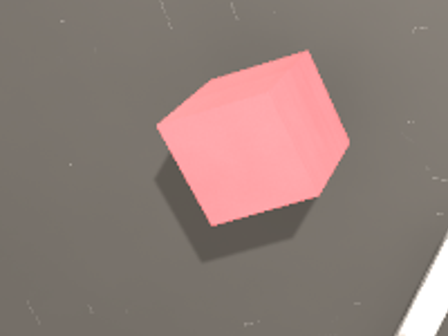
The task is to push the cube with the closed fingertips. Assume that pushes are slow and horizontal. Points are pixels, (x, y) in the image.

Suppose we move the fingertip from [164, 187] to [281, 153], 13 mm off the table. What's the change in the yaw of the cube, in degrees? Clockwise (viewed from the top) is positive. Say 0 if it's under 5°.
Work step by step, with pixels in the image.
In the image, it goes mostly right.
The center of mass is at [261, 134]. Projected to the push's height, it's at [269, 125].
The push's line passes below the center of mass.
Pushing right, below the center of mass, turns it counterclockwise.
Answer: -42
